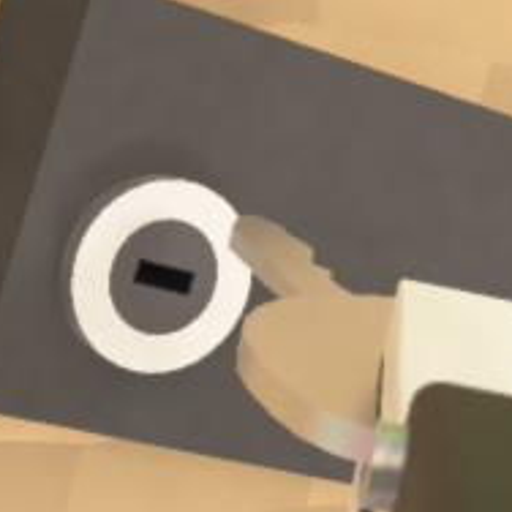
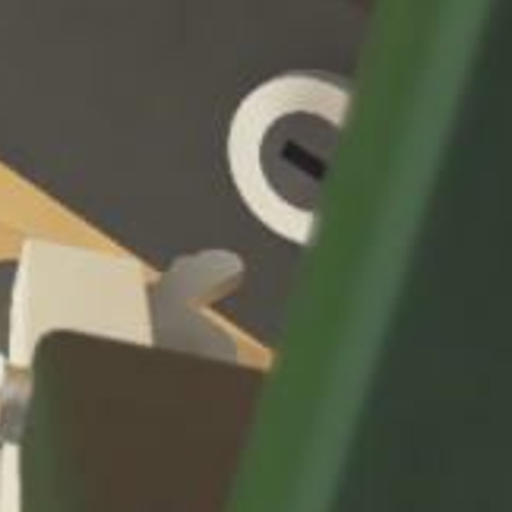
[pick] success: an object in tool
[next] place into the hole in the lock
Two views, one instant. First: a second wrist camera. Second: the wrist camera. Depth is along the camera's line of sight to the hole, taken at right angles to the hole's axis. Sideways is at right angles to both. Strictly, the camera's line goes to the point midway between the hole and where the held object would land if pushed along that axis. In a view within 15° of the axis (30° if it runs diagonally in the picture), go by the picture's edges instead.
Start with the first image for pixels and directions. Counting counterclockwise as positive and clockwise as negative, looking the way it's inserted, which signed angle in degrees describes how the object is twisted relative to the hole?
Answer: 13°

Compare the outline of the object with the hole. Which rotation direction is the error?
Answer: Counterclockwise

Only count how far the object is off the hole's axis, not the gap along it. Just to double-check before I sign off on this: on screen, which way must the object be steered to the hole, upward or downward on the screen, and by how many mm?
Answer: Downward, 8.2 mm

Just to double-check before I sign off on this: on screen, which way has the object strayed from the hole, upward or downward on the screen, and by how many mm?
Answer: Upward, 8.2 mm

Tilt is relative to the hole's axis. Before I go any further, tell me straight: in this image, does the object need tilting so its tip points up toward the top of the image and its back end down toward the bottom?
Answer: No

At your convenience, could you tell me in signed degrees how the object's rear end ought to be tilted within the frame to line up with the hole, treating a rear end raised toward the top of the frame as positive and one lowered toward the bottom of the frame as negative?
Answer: +11°
